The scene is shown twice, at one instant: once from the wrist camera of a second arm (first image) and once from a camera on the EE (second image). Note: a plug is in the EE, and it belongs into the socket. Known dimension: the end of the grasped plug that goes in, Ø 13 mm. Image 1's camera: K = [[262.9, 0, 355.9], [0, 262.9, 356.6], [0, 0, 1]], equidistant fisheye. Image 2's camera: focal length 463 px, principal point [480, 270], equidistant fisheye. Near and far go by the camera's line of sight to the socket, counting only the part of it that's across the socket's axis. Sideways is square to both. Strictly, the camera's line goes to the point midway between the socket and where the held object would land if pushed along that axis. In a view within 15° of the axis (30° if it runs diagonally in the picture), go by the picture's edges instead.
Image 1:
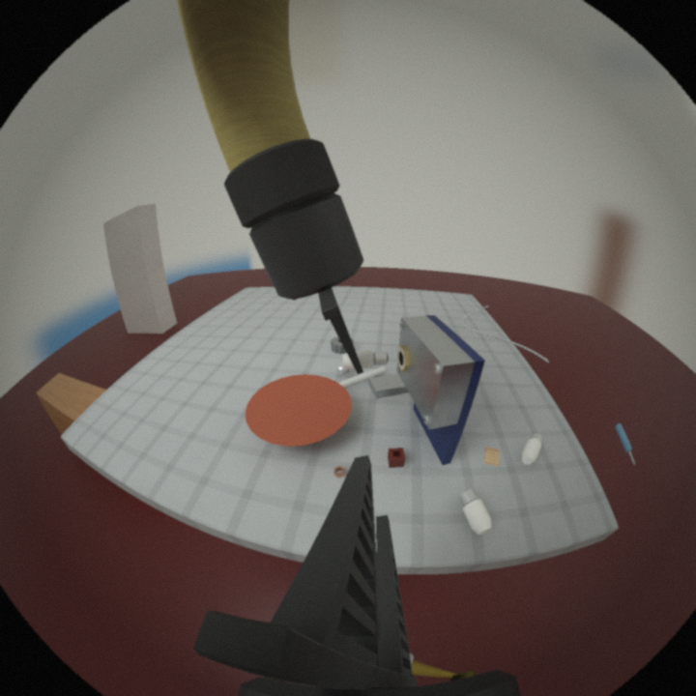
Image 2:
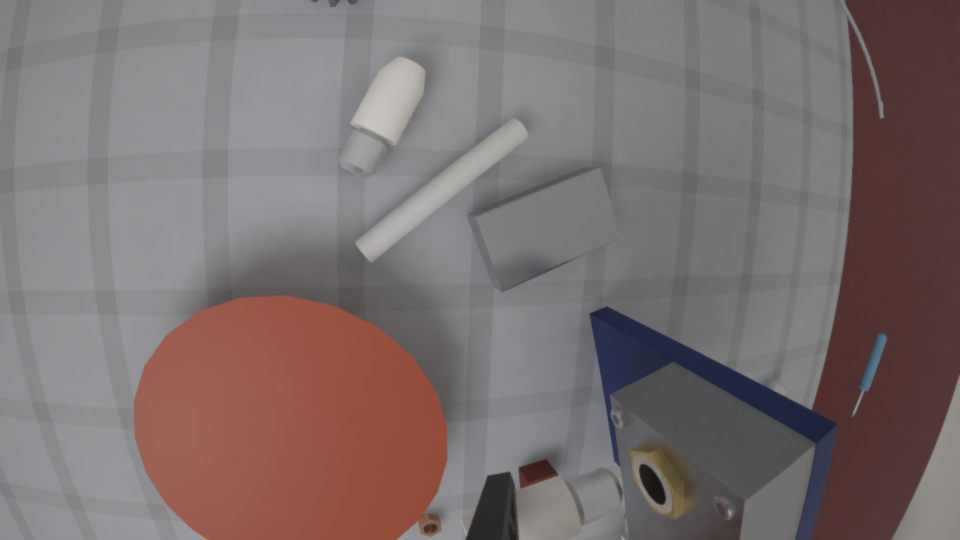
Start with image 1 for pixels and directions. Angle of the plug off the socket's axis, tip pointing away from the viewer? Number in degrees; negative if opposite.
-5
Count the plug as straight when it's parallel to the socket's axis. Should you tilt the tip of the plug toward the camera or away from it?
away
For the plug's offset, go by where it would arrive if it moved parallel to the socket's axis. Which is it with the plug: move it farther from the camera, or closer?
Move it closer to the camera, 5.5 mm.
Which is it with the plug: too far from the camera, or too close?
Too far from the camera, 5.5 mm.
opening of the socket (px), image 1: [401, 358]
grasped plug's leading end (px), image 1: [387, 357]
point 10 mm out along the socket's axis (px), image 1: [390, 359]
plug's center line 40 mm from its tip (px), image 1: [343, 361]
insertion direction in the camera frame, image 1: [0.98, -0.10, 0.16]
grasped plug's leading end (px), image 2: [614, 486]
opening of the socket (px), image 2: [652, 484]
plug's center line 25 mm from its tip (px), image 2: [527, 520]
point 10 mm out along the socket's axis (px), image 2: [622, 501]
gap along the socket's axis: 11.0 mm
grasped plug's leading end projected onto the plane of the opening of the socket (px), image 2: [648, 468]
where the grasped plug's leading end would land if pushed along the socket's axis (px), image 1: [399, 356]
